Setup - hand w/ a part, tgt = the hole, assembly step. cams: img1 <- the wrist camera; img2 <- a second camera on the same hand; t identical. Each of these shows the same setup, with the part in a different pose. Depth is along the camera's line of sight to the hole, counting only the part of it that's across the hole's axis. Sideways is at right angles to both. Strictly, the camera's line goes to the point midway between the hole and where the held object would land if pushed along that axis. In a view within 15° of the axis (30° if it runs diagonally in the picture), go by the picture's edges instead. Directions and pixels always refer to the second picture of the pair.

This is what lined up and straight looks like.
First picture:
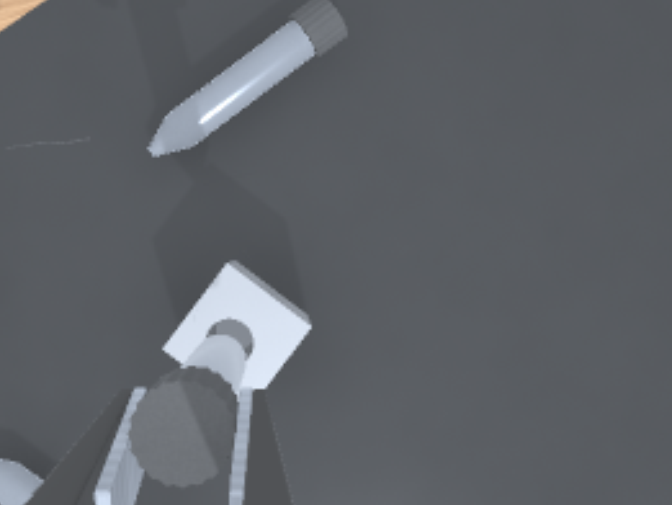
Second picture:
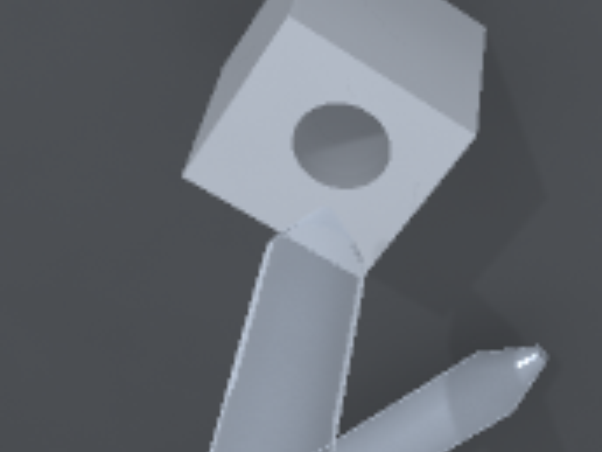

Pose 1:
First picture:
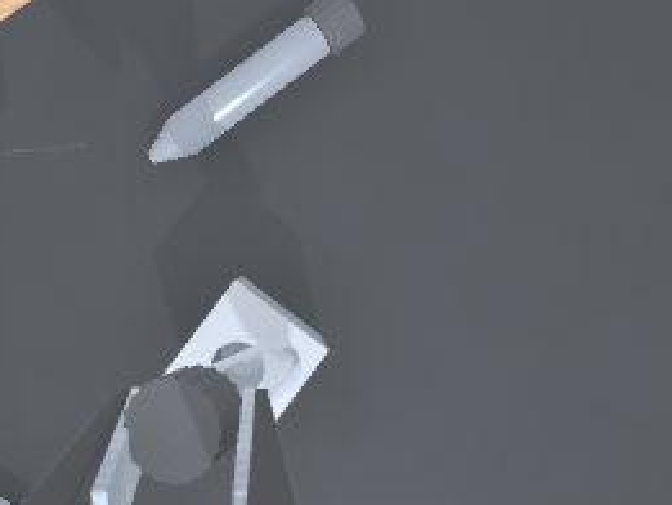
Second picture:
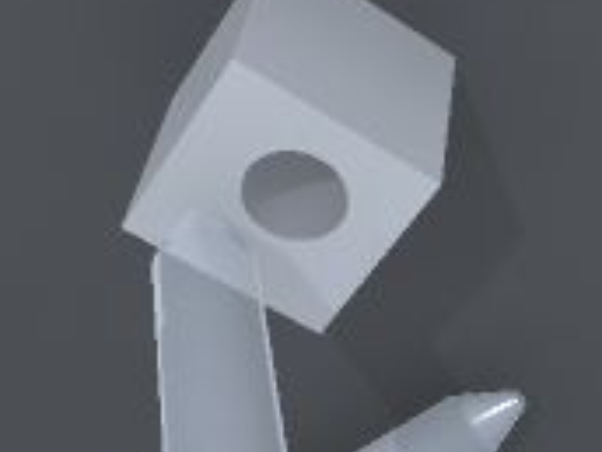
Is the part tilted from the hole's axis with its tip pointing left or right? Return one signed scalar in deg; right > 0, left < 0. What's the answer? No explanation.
-13.0
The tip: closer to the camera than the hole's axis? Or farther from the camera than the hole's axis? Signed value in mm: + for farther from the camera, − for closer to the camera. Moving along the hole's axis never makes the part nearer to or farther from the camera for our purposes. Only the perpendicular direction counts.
+8.1
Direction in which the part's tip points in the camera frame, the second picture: [-0.24, -0.64, 0.73]
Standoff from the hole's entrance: 0.9 mm

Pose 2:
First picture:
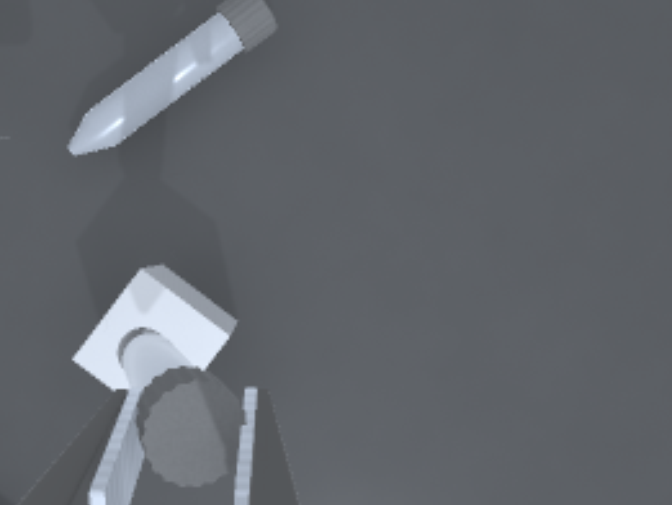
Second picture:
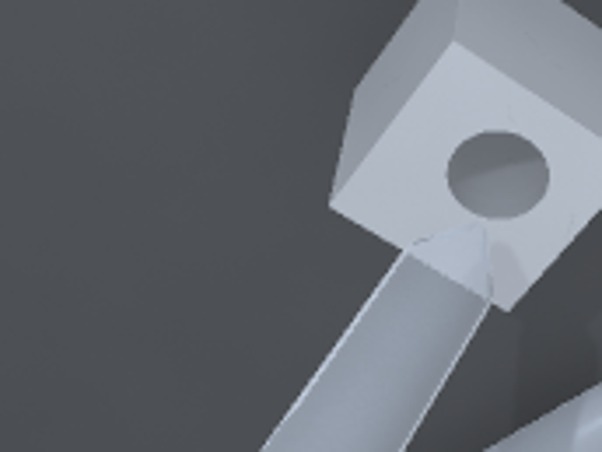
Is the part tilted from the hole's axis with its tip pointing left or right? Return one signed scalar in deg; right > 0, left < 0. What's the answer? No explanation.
+17.4
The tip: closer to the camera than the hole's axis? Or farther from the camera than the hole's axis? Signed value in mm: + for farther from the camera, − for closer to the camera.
+2.7
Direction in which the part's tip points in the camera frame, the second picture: [0.30, -0.61, 0.74]
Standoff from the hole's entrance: 12.0 mm

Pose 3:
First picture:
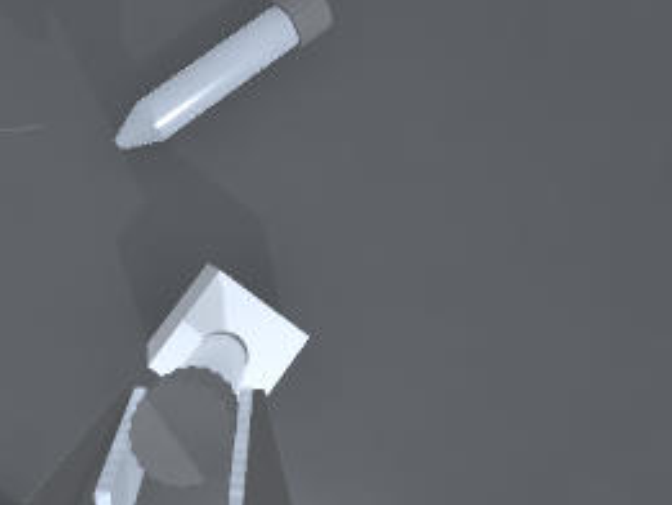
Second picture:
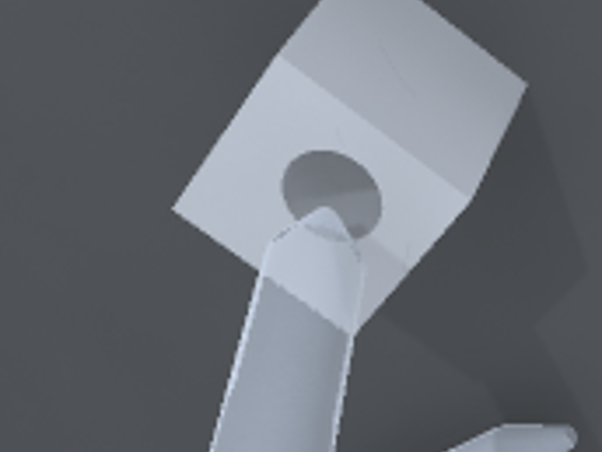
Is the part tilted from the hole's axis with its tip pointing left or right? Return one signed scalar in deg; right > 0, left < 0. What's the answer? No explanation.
-10.5
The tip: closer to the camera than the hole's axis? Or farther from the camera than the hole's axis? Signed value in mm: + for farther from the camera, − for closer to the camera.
+1.6
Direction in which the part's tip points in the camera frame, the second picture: [0.00, -0.64, 0.76]
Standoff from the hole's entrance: 3.0 mm

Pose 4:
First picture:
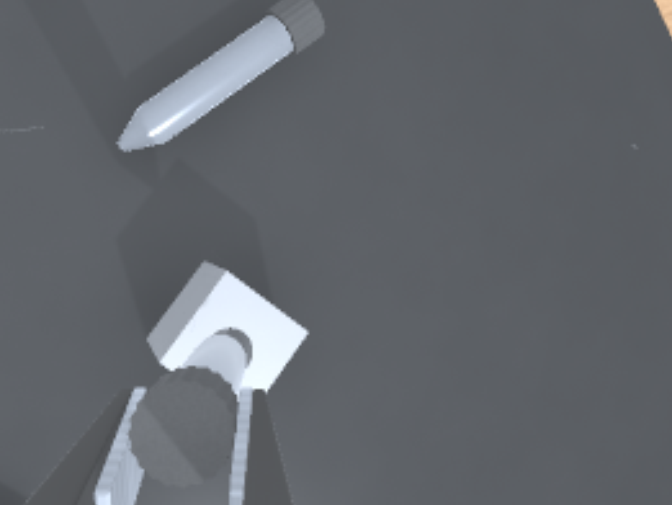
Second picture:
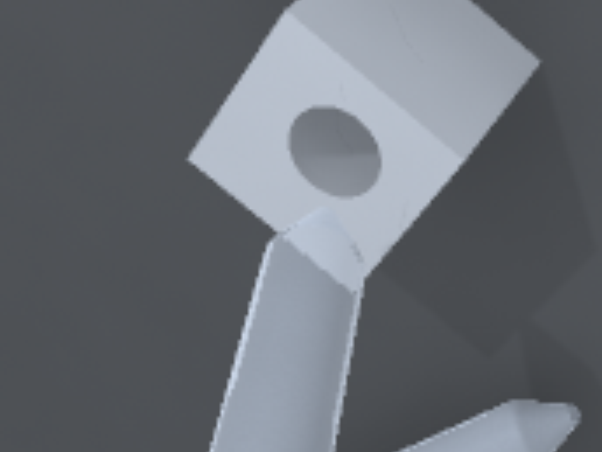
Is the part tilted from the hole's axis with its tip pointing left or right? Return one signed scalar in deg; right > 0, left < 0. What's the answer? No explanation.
-15.2
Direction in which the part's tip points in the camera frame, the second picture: [0.00, -0.64, 0.76]
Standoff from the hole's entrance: 14.1 mm
